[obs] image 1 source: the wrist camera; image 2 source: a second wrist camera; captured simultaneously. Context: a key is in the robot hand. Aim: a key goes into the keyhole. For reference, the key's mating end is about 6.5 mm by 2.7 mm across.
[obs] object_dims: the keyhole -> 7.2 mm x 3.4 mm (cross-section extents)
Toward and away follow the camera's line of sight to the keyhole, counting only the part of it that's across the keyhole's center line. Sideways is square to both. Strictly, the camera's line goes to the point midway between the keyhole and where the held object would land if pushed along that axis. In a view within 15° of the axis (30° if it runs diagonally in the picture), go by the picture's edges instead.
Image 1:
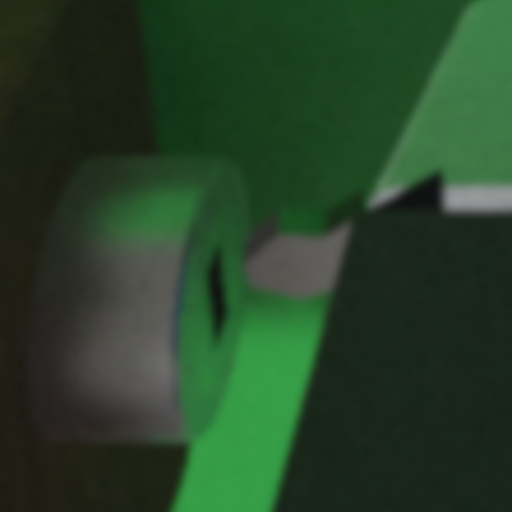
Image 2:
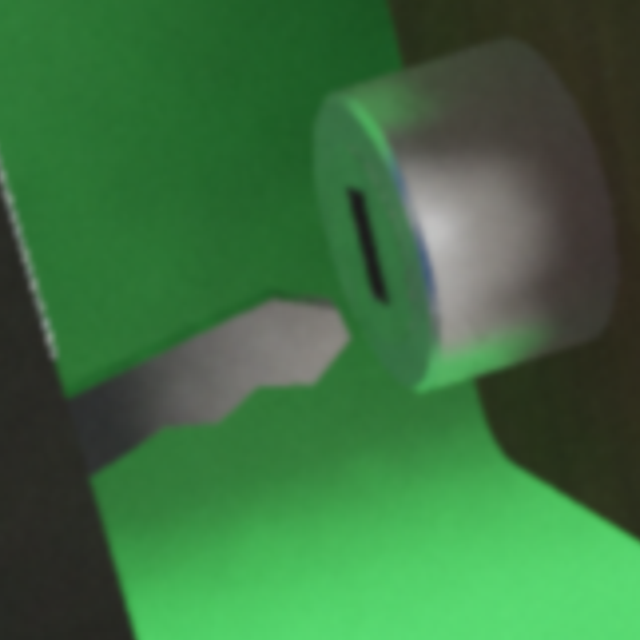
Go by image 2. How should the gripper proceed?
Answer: Tilt the key's back end 8 degrees up in the image and 13 degrees towards the camera, pivoting on its tip. Turn it 2 degrees counterclockwise, as seen from its back end. Shift the key 3.6 mm up in the image. Then push it straight in.

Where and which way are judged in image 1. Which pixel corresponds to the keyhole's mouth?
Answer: [216, 296]

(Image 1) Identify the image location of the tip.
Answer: [248, 262]

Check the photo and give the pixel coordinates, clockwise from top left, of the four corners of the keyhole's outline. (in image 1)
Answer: [218, 239], [227, 314], [215, 353], [205, 276]

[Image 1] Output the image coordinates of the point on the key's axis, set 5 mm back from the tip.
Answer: [316, 242]

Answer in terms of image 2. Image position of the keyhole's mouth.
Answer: [368, 245]

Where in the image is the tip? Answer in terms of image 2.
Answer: [340, 318]

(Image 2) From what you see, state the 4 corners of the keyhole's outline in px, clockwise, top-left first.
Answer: [345, 185], [363, 190], [391, 306], [373, 298]

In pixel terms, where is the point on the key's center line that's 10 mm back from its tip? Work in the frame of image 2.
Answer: [187, 389]

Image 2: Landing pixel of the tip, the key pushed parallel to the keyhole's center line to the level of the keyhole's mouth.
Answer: [384, 304]

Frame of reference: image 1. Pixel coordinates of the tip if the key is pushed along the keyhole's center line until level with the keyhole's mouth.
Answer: [210, 261]
